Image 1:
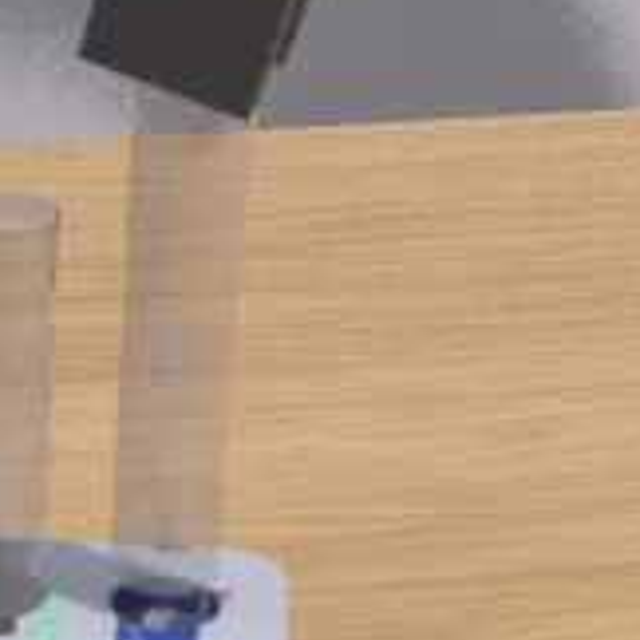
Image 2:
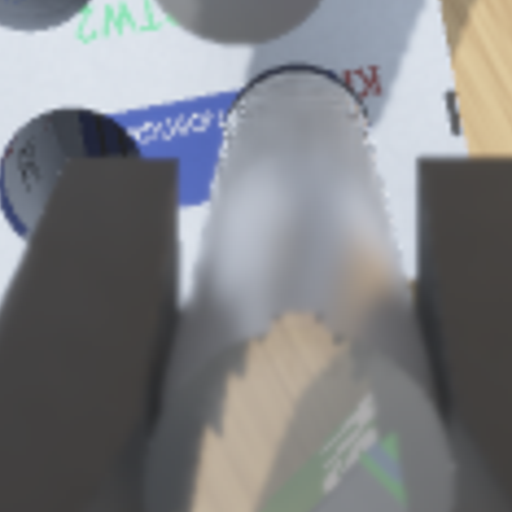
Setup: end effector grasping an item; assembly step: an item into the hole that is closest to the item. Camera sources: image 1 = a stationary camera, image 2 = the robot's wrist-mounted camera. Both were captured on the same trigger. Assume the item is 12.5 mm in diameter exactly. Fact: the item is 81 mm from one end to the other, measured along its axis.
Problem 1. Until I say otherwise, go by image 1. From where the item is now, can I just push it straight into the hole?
Yes. It's lined up and straight, so slide it straight in.
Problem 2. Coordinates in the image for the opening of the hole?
(164, 602)
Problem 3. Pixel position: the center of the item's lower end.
(165, 573)
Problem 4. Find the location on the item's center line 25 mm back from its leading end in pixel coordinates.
(178, 363)
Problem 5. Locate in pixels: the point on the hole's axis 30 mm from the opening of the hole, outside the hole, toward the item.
(181, 352)
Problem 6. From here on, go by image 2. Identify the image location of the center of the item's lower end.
(297, 144)
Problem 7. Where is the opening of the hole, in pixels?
(297, 139)
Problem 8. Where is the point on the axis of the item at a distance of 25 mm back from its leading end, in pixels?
(297, 203)
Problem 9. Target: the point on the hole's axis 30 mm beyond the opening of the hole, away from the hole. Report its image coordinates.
(297, 211)
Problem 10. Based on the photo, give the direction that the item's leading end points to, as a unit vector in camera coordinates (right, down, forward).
[-0.02, 0.03, 1.00]
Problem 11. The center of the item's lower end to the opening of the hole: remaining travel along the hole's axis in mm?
3.8 mm
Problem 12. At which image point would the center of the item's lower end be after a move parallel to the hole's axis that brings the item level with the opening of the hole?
(297, 136)
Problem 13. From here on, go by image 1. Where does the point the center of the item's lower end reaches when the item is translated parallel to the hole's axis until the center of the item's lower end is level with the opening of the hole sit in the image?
(163, 602)
